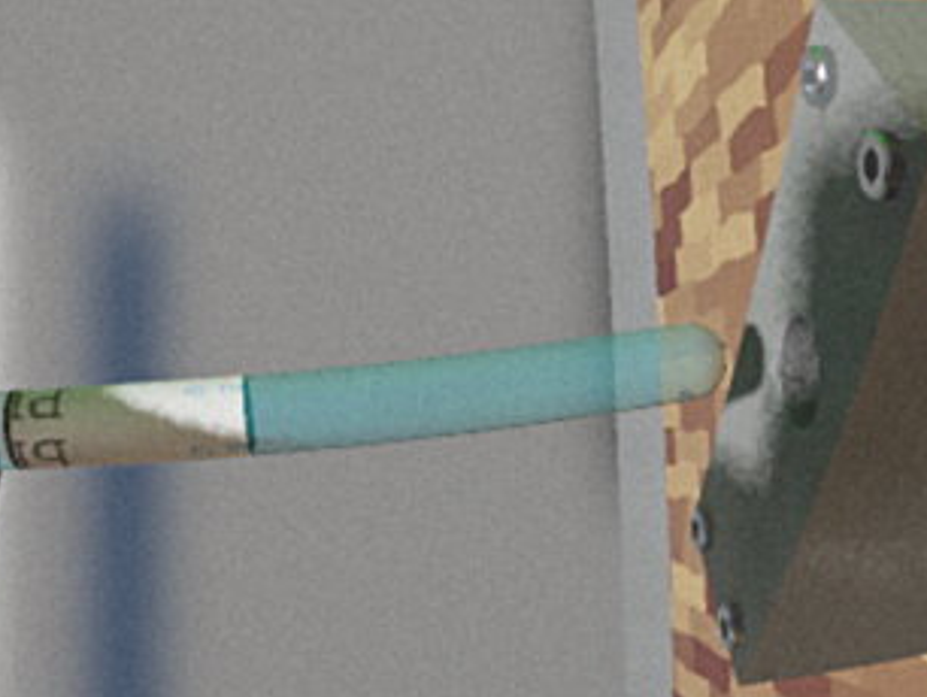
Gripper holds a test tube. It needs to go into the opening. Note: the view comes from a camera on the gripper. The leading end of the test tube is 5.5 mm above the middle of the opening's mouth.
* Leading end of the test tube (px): [725, 355]
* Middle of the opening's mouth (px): [793, 373]
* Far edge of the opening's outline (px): [774, 374]
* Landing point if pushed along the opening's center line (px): [774, 351]
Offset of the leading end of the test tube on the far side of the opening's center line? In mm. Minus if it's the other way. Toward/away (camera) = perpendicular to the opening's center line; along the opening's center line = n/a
5
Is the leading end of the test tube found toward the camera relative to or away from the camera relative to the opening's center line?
Away
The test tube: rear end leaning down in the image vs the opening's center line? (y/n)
Yes
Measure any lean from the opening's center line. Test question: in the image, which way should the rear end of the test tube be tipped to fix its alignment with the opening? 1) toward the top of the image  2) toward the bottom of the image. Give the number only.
1
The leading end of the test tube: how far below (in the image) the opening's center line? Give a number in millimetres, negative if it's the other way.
-2
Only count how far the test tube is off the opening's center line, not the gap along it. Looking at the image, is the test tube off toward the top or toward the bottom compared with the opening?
It's off toward the top of the image.
